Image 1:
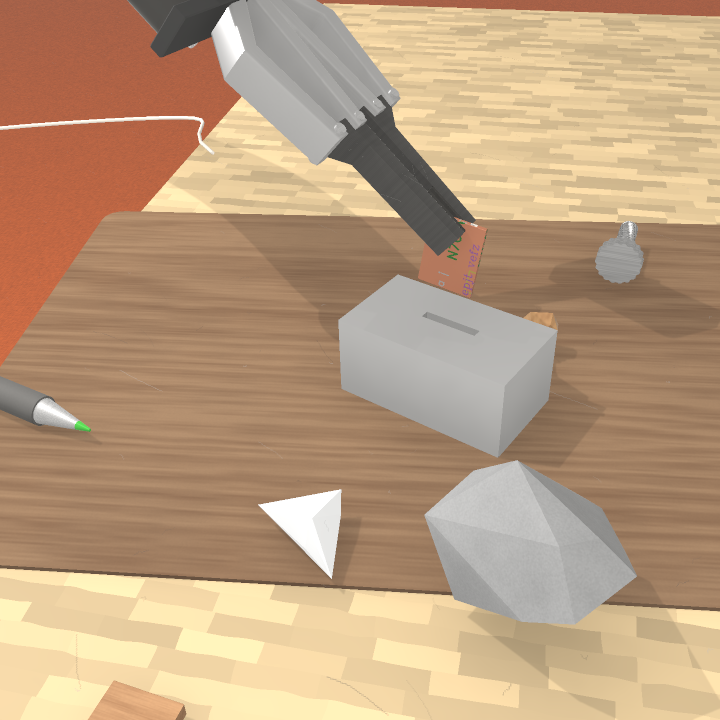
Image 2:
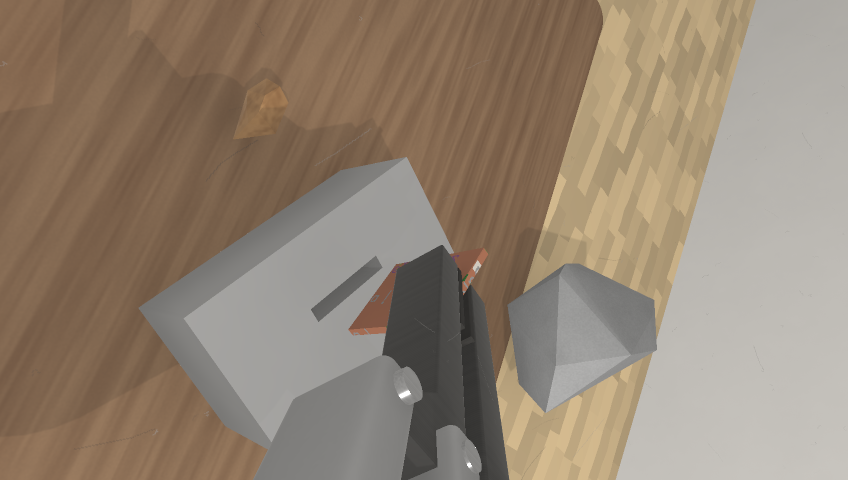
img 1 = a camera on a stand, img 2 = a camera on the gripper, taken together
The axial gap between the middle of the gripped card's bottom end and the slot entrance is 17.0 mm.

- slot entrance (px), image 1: (450, 323)
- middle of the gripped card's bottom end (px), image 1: (444, 287)
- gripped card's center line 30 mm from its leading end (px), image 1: (458, 224)
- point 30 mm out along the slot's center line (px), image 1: (453, 262)
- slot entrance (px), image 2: (348, 287)
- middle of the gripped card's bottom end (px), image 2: (375, 298)
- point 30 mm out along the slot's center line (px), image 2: (414, 292)
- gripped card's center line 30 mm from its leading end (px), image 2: (458, 287)
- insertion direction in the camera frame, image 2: [-0.64, 0.02, 0.76]
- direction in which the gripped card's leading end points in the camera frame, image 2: [-0.69, 0.15, 0.71]
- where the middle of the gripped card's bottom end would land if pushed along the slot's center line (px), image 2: (340, 295)
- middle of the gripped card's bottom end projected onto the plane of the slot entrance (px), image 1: (443, 321)
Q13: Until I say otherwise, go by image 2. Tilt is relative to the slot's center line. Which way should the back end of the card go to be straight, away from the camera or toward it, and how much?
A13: Toward the camera, 2.8 degrees.
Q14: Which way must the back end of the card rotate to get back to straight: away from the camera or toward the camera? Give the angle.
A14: Toward the camera, 2.8°
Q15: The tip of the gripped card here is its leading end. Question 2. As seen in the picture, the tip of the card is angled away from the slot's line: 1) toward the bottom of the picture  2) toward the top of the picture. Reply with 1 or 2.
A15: 1
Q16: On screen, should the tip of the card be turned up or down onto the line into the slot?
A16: up
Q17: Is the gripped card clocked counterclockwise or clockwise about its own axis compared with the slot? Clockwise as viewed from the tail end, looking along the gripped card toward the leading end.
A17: counterclockwise
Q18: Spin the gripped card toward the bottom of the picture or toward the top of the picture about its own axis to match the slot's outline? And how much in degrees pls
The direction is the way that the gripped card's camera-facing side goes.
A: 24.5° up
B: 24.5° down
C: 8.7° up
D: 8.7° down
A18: C
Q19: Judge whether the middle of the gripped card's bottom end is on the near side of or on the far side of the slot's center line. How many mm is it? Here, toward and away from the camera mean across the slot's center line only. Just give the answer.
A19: near side, 3 mm
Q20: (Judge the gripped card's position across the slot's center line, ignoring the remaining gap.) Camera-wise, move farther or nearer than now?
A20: Farther
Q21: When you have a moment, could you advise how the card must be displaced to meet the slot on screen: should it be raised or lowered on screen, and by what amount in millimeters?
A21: Raised, 2 mm
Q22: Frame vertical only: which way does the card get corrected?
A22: Toward the top
